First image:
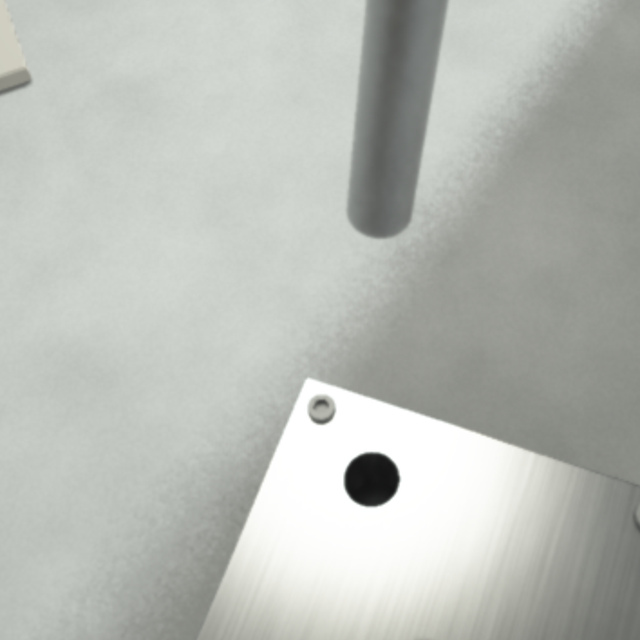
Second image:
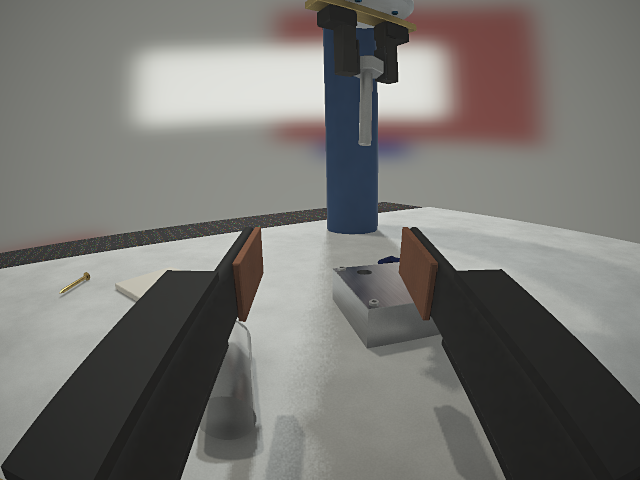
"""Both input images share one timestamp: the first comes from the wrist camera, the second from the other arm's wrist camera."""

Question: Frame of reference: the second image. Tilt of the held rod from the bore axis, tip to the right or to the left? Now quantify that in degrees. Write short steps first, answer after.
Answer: Tip at [364, 145]
50 mm back along its center line: [366, 77]
If it were straight, that would be at [363, 75]
The difference has a component of 3.0 px to the right
At about 1.43 px/mm, that's 3.0 / 1.43 = 2.1 mm
Its back end leans asin(2.1 / 50) = 2° that way, so its tip points to the left
Answer: left, 2°
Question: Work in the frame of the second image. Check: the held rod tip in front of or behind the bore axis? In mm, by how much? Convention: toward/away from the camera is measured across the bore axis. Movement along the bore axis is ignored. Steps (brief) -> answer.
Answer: The second image: tip at [364, 145], bore at [364, 272]
The first image: tip at [378, 213], bore at [371, 479]
Let g be the gap along the axis, d the offset away from the second image's camera, and s the offset to the right in the second image
s ≈ 0.0 mm
In the second image it looks 86.4 mm out along the axis: 0.95 g + 0.32 d = 86.4
In the first image it looks 4.7 mm across the axis (right is positive): 0.73 d + 0.69 s = 4.7
Solving: g = 88.8 mm, d = 6.4 mm
Answer: behind, 6.4 mm
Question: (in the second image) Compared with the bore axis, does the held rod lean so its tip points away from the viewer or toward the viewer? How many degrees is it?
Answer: toward, 7°
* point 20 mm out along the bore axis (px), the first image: [367, 440]
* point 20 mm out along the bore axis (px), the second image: [364, 244]
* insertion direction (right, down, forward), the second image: [0.02, 0.97, 0.22]
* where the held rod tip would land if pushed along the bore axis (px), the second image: [364, 269]
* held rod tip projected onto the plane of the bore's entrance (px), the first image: [393, 453]
